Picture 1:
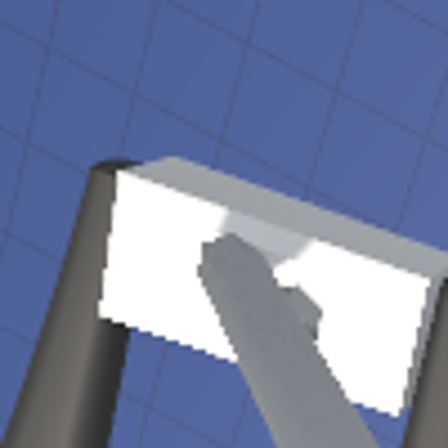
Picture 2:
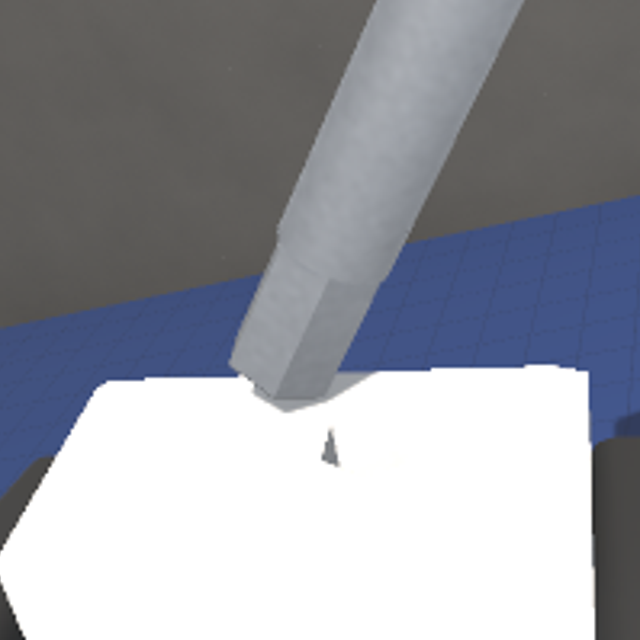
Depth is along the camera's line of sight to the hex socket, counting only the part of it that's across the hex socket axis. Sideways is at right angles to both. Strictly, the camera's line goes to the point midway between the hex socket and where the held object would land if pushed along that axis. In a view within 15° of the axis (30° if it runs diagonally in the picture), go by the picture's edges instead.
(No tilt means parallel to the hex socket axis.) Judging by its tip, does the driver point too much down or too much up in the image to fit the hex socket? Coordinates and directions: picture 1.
up

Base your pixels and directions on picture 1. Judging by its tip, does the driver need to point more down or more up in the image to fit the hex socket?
down

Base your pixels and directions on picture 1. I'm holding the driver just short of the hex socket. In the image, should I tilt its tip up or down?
Down

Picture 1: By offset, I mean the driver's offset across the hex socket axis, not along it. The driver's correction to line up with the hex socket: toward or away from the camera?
Toward

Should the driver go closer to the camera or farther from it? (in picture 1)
Closer

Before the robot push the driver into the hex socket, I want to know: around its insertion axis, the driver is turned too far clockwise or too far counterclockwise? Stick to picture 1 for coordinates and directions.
Too far counterclockwise

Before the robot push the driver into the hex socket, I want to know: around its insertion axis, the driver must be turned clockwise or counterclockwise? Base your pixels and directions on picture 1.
Clockwise

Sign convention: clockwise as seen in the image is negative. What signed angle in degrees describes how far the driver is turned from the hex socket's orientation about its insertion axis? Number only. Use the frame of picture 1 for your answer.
5

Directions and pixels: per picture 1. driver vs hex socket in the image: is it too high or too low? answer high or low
high

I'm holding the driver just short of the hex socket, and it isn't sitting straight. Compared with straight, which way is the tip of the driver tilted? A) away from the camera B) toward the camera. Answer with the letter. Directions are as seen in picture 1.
A

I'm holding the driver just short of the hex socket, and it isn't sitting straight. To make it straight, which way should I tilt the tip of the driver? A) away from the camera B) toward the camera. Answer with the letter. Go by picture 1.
B

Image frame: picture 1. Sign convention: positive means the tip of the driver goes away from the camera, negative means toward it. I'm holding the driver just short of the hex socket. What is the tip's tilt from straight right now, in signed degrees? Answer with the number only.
25
